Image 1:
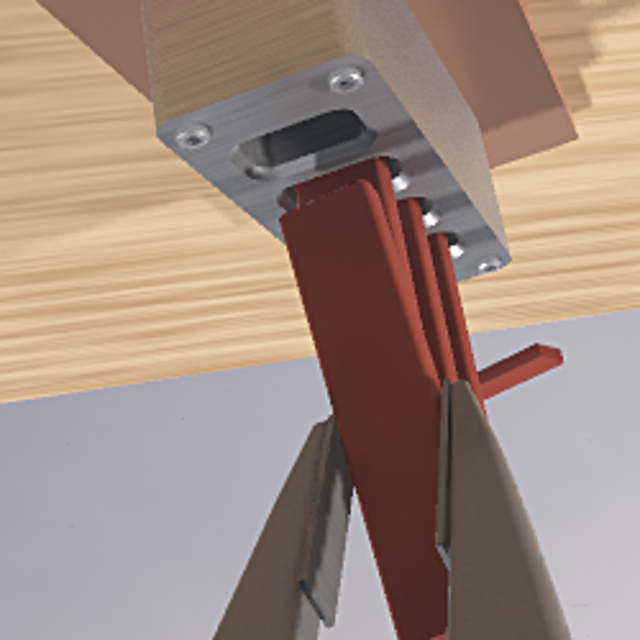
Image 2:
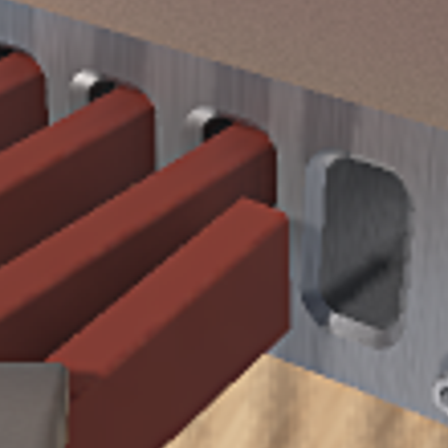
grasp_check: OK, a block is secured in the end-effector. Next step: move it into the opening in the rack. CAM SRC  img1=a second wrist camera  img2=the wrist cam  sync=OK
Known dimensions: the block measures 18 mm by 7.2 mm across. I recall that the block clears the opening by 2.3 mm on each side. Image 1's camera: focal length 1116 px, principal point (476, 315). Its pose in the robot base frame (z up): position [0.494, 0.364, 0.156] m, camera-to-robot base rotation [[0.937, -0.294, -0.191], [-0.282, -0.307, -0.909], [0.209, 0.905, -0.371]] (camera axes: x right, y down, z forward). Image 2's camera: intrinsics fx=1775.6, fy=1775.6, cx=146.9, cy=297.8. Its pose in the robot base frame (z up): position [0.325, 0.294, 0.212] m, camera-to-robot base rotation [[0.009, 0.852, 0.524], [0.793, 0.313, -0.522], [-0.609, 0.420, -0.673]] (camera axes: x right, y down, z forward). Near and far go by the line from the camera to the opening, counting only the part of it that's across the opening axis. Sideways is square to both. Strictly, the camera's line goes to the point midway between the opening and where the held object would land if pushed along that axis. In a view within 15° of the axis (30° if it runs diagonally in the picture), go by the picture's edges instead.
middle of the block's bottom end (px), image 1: (327, 202)
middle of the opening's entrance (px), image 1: (304, 146)
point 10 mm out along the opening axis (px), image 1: (312, 194)
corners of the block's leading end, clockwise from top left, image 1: (281, 214), (361, 178), (372, 191), (294, 226)
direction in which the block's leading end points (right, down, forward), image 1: [-0.31, -0.87, 0.39]
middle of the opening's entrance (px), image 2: (355, 250)
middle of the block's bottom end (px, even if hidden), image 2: (269, 262)
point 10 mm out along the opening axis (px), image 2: (310, 284)
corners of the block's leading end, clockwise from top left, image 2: (248, 200), (286, 213), (289, 323), (252, 308)
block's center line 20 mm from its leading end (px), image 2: (170, 349)
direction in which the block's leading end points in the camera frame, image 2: [0.60, -0.51, 0.61]
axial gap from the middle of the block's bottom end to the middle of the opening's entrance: 9 mm
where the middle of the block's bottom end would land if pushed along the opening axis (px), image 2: (307, 234)
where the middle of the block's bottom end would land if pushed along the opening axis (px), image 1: (320, 162)

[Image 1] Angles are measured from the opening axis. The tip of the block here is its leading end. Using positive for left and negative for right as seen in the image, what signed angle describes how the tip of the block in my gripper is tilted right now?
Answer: 6°

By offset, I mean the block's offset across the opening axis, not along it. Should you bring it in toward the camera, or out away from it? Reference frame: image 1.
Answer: In toward the camera

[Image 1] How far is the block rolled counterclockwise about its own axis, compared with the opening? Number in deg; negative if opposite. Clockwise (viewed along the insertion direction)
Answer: -1

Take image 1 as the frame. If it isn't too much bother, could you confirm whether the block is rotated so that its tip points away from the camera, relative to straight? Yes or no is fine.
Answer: Yes

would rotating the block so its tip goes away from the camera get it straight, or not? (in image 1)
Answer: no

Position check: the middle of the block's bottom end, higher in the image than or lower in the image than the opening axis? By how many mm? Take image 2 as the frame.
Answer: 5 mm higher

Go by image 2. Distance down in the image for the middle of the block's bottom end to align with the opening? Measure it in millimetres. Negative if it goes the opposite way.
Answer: 5
